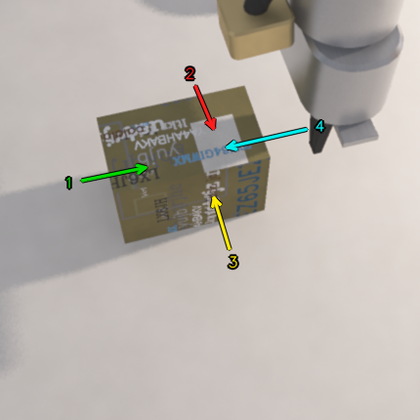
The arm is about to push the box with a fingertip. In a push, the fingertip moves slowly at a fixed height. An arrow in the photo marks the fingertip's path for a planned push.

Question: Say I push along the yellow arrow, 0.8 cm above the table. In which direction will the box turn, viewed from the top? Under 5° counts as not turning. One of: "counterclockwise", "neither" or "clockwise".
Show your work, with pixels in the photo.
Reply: The push goes from (229, 248) to (214, 198).
In the photo, it goes mostly up.
The center of mass is at (183, 165). Projected to the push's height, it's at (185, 186).
The push's line passes right of the center of mass.
Pushing up, right of the center of mass, turns it counterclockwise.
Answer: counterclockwise
